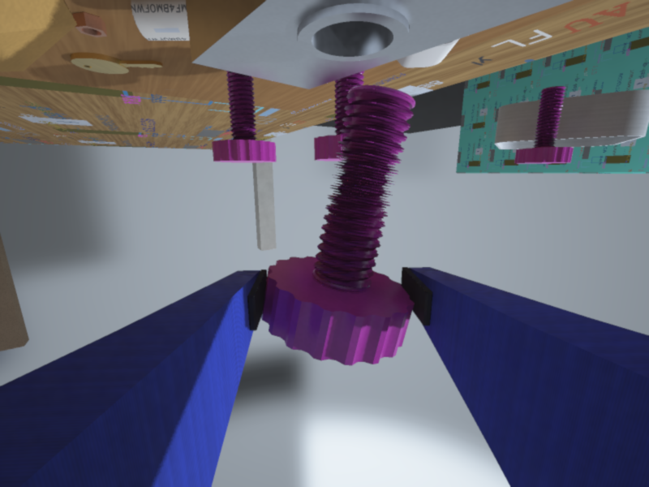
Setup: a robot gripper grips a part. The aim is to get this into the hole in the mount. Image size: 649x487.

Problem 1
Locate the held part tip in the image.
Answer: (381, 96)
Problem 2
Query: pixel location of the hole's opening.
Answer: (352, 41)
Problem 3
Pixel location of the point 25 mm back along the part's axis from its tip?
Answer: (357, 204)
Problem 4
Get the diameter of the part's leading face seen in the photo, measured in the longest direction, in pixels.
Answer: 64
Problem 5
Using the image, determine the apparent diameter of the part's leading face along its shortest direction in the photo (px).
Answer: 18
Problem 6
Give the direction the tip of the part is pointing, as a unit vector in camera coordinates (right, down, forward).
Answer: [0.19, -0.95, -0.23]
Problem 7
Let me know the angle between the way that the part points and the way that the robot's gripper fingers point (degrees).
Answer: 90
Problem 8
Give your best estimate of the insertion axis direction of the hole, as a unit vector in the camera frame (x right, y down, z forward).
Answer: [0.00, -0.97, -0.24]
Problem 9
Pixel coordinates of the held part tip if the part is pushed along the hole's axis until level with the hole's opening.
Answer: (383, 49)
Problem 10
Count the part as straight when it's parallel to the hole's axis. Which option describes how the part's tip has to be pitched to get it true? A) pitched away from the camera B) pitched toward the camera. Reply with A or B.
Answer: B
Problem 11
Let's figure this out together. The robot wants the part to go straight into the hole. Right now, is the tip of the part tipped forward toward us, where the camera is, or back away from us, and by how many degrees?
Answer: Back away from us, 2 degrees.
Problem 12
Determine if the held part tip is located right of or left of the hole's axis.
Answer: right
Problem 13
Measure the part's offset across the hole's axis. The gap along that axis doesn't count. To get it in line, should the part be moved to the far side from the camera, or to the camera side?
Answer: To the camera side, 5.4 mm.
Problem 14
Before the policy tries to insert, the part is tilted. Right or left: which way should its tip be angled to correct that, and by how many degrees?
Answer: Left, 11 degrees
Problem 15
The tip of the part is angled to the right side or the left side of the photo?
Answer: It is angled to the right side.
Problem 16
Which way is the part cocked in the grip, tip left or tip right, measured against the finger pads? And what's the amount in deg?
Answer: 11° right
